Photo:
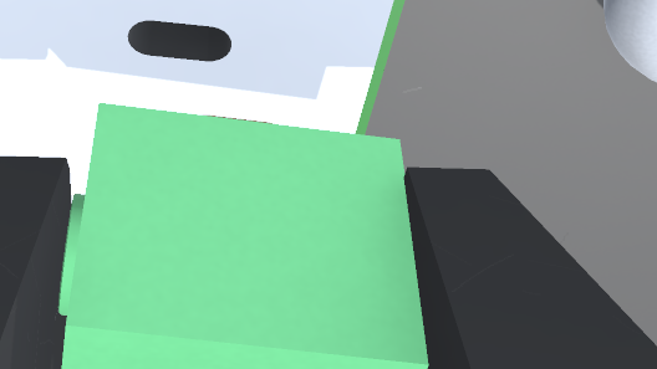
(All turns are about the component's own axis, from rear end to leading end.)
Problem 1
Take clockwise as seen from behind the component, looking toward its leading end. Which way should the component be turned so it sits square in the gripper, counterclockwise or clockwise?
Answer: Counterclockwise

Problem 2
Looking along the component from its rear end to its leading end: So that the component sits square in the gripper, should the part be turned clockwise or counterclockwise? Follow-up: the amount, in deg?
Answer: Counterclockwise, 8.4°

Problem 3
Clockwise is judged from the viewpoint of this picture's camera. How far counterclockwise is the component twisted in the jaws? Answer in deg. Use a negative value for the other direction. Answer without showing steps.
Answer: -8.4
